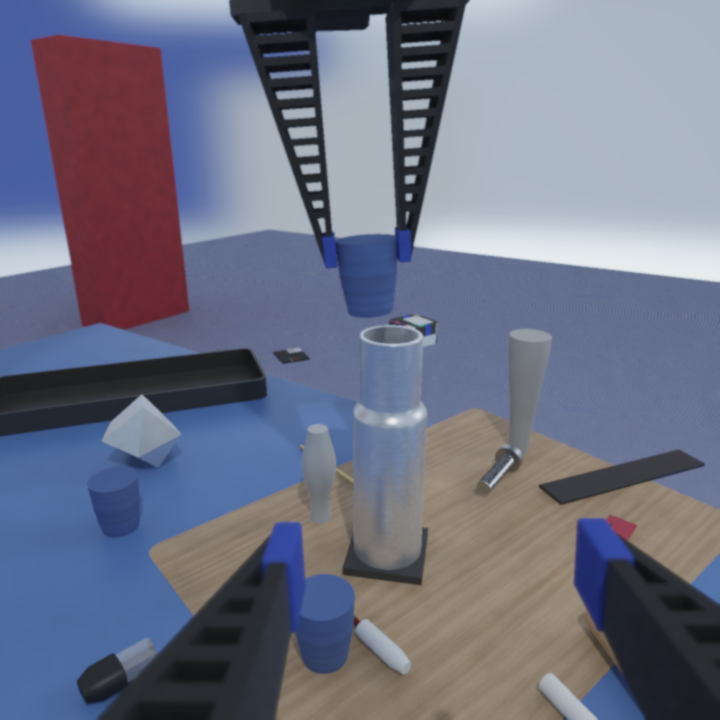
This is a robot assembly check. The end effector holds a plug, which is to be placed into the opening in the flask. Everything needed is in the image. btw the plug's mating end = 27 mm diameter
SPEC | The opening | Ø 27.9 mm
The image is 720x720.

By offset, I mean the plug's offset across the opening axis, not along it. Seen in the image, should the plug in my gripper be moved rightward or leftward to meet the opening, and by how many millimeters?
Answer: Rightward, 10 mm
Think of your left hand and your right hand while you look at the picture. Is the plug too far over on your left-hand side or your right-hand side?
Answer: It's too far over on the left-hand side.
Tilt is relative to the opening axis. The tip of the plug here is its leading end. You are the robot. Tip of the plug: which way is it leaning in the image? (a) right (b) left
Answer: a
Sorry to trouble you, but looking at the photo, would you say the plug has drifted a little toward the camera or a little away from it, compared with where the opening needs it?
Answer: toward
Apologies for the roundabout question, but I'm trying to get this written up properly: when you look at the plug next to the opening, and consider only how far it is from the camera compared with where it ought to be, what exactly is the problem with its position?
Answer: It's too close to the camera
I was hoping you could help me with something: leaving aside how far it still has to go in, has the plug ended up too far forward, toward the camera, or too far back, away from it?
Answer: forward
